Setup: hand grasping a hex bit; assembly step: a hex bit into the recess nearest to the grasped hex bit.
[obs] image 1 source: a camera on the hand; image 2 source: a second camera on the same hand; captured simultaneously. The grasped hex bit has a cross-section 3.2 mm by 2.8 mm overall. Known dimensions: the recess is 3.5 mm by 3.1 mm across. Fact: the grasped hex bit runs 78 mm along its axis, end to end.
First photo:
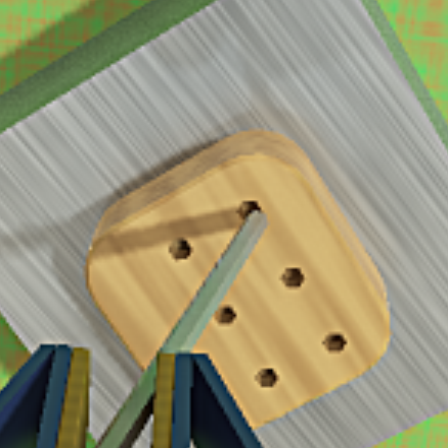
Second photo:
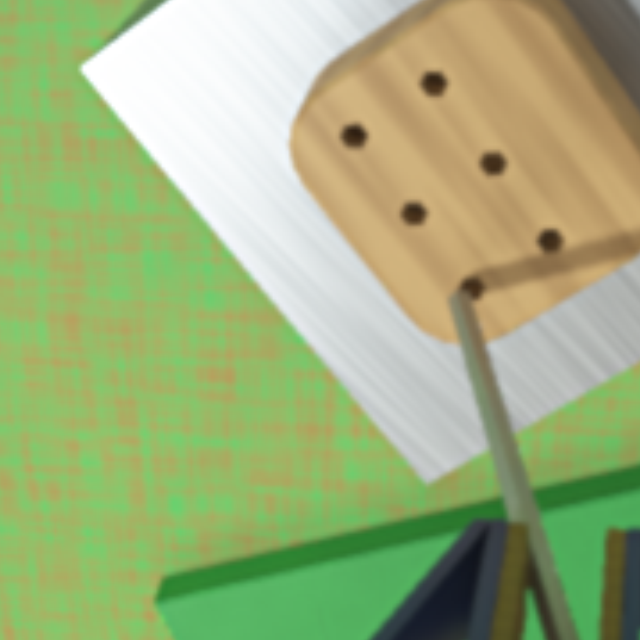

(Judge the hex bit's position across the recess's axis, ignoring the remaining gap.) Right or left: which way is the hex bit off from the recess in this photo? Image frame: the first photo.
It's off to the right.
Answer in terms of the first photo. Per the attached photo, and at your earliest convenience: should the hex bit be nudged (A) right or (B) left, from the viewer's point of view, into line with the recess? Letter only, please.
B
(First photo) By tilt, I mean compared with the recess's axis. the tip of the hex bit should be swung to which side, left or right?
left
